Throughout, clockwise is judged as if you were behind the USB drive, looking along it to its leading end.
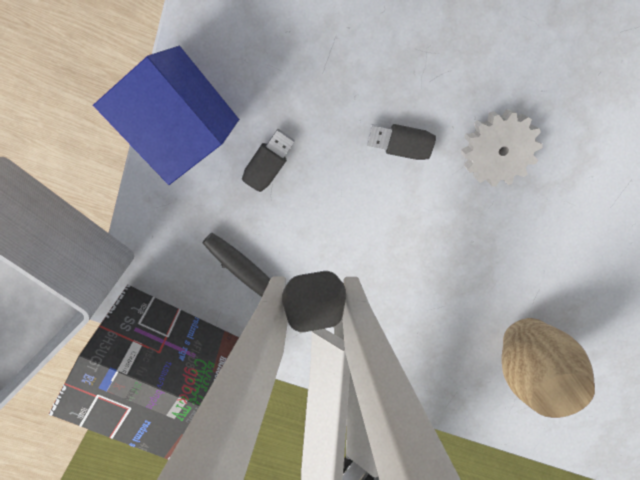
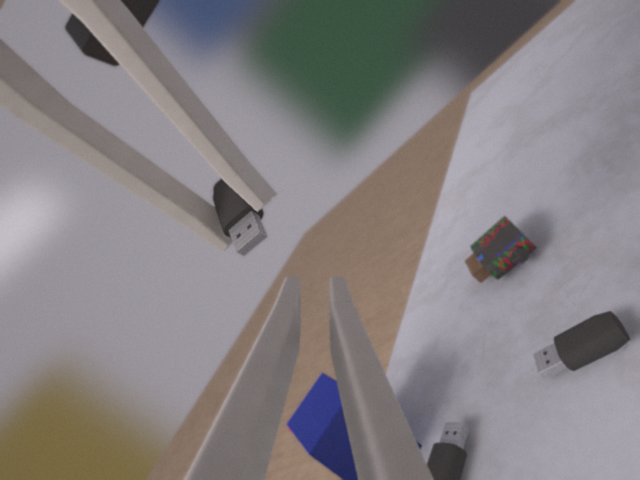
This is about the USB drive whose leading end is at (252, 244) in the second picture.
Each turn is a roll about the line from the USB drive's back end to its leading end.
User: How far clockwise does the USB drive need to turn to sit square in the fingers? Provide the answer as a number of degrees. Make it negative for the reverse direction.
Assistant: +10
